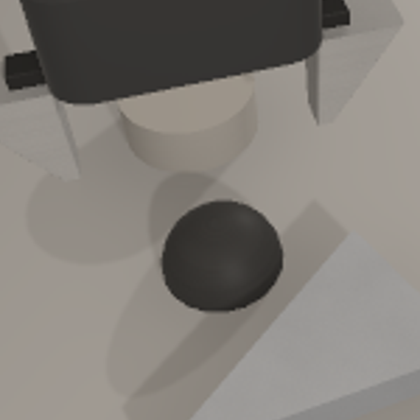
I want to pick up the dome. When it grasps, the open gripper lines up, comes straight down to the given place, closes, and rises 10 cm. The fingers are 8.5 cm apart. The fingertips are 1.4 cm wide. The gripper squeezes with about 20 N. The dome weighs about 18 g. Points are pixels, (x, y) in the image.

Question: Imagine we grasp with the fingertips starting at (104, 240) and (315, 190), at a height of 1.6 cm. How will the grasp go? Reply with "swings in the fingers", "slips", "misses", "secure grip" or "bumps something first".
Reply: slips
